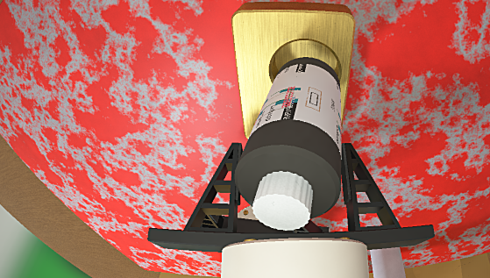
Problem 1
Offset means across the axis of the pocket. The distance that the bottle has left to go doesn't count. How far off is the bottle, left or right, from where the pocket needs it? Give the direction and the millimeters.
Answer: 2.3 mm right
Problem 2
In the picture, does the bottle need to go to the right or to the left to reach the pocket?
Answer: It needs to go to the left.
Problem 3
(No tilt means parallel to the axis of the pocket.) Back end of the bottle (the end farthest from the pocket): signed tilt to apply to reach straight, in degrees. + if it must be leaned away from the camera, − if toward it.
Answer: 4°
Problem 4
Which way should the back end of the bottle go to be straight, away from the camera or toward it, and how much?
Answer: Away from the camera, 4 degrees.
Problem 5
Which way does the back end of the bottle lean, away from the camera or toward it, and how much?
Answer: Toward the camera, 4 degrees.
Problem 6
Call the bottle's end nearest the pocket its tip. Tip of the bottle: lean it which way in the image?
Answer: Left
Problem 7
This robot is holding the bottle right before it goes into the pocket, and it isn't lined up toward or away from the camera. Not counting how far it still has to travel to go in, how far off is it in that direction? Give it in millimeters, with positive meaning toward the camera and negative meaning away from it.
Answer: -4.7 mm
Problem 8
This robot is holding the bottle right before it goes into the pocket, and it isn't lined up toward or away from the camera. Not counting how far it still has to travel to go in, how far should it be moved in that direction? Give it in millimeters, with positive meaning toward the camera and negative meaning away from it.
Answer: +4.7 mm
